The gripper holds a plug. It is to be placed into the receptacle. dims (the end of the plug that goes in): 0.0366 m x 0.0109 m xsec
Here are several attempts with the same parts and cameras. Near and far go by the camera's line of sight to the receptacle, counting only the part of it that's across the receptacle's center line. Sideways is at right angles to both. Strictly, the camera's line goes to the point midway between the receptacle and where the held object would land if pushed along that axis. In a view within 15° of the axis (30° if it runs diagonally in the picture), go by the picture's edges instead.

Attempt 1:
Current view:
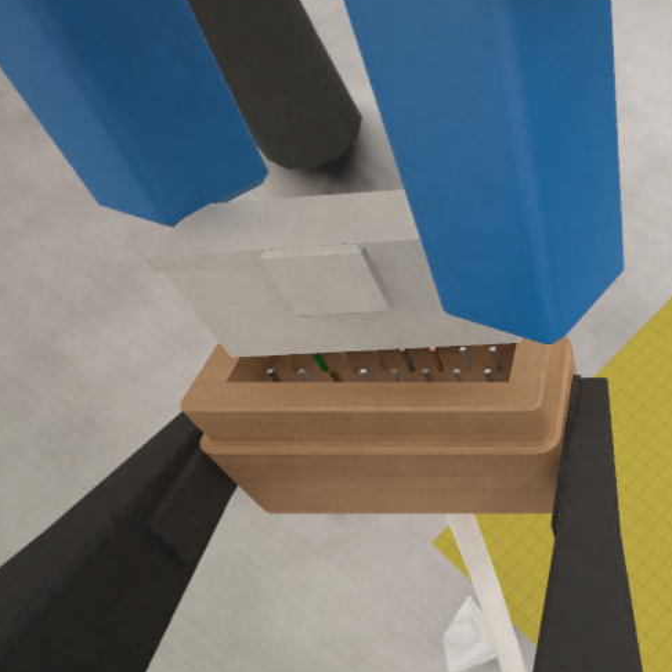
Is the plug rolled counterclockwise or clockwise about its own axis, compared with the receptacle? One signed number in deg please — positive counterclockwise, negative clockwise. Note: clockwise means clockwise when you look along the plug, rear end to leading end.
-1
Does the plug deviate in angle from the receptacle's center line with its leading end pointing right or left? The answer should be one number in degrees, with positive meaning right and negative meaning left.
2
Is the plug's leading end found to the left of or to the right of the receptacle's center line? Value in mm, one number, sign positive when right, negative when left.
2.5
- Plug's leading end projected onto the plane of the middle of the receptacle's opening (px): [402, 354]

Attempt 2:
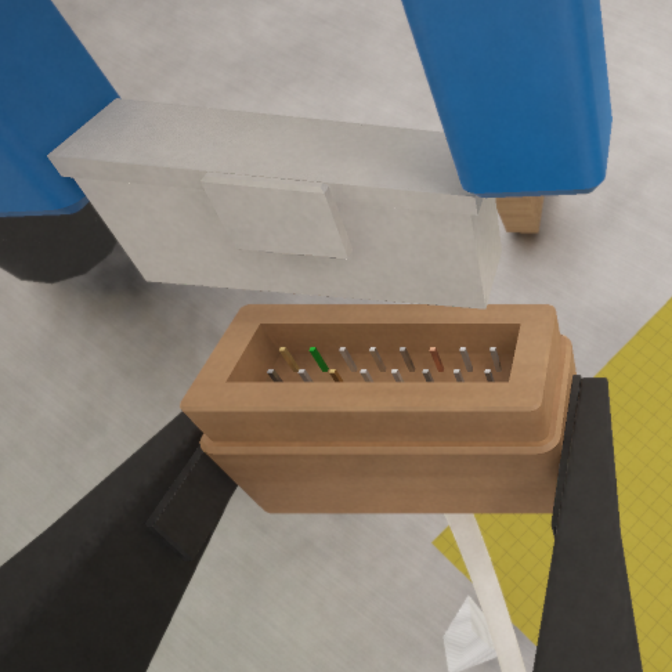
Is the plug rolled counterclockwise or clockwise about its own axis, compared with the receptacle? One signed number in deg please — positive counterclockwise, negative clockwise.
0
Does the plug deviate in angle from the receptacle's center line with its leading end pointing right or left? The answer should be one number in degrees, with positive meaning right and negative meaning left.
-5
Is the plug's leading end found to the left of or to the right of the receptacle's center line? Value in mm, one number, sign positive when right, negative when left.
0.1
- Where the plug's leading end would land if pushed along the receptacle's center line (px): [379, 351]

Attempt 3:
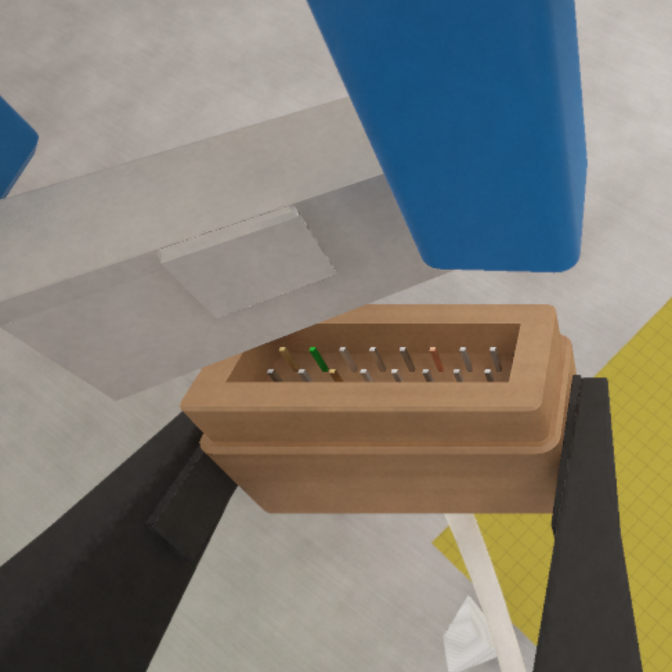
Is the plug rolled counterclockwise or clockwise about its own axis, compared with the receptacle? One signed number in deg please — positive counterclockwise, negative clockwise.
30
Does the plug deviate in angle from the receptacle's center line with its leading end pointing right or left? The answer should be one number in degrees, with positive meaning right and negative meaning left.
5
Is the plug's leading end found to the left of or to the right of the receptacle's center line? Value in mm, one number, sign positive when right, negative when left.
-5.1
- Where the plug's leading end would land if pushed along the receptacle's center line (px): [353, 390]

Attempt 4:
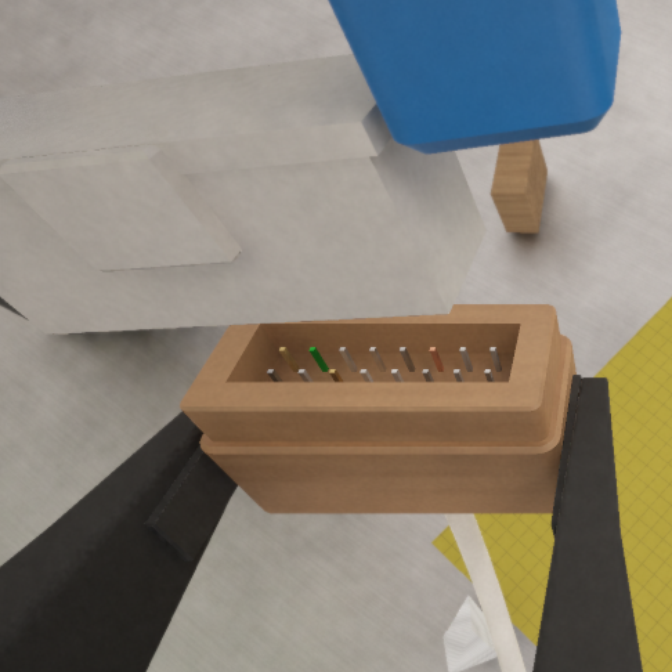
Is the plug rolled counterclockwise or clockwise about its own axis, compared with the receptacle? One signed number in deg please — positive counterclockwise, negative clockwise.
-5
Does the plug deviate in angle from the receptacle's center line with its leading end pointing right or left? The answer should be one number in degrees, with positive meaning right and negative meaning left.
5
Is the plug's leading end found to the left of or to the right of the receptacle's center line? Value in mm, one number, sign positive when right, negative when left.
-6.1
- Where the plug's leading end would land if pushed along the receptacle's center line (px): [376, 452]

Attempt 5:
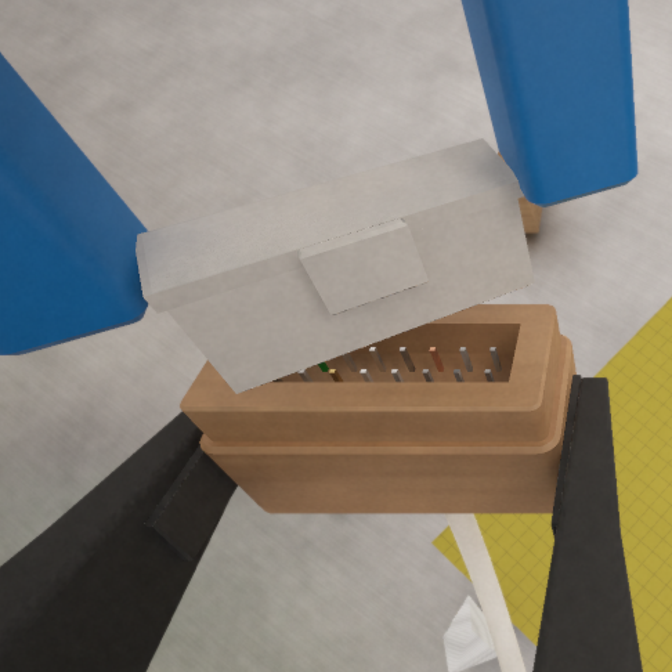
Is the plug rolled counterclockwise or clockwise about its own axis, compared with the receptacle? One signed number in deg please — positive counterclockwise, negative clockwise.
32
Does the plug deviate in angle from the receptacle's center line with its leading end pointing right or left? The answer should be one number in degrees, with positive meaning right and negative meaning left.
0
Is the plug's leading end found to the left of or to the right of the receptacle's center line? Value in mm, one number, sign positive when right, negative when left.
2.9
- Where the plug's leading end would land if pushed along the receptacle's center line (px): [403, 349]

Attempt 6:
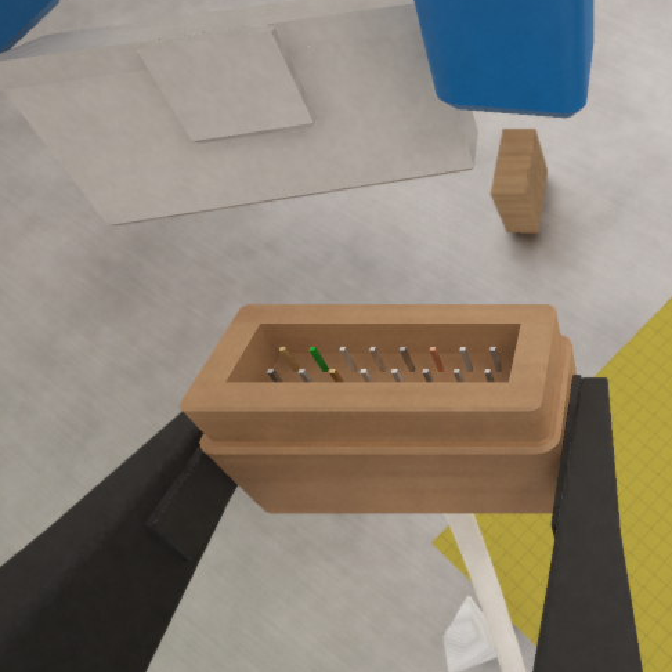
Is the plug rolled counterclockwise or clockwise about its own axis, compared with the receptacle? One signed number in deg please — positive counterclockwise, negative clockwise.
10
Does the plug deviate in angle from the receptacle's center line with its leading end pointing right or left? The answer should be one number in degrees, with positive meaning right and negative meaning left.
0
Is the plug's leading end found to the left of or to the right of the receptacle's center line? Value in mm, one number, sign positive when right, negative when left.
1.6
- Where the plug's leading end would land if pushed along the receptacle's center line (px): [385, 336]
